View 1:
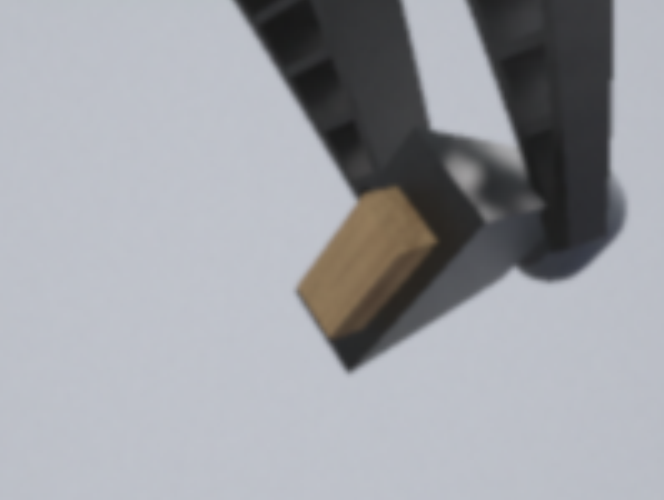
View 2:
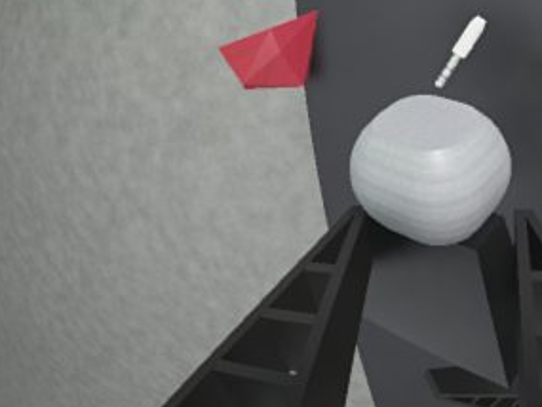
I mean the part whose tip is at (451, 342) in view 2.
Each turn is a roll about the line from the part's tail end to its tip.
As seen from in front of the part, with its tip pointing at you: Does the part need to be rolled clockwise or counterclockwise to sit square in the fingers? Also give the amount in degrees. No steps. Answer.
Clockwise, 28 degrees
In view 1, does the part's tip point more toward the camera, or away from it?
Toward
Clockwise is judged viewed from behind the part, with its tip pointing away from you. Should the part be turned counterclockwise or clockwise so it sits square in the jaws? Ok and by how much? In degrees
Counterclockwise, 28 degrees
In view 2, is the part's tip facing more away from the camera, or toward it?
Away
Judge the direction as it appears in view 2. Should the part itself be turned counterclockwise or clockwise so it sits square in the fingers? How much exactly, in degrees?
Counterclockwise, 28 degrees
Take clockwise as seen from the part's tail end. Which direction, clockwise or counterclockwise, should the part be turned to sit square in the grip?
Counterclockwise
